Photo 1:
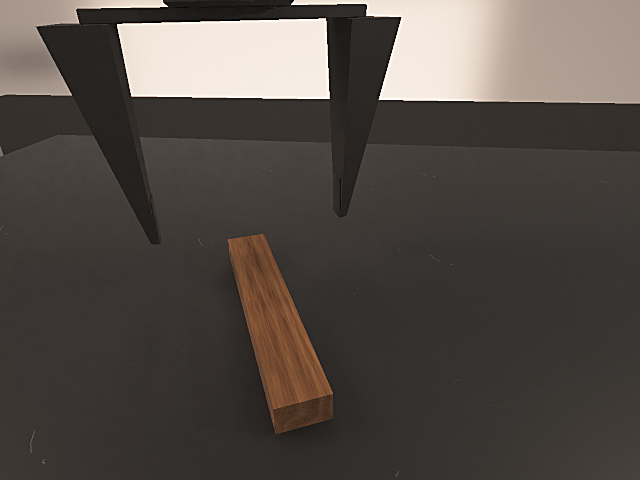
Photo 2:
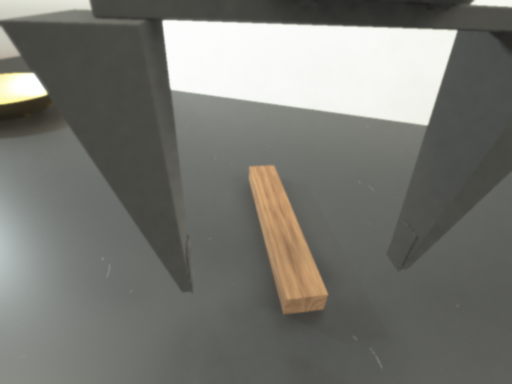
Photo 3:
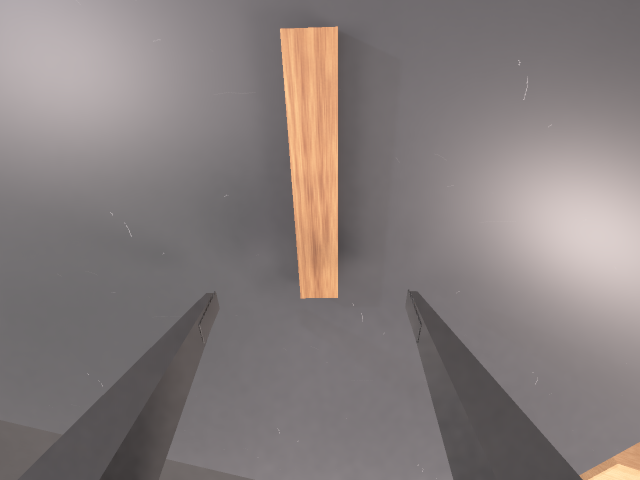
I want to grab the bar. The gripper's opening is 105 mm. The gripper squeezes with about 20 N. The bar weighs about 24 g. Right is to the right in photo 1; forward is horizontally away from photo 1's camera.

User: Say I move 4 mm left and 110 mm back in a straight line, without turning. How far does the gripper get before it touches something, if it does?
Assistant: All the way
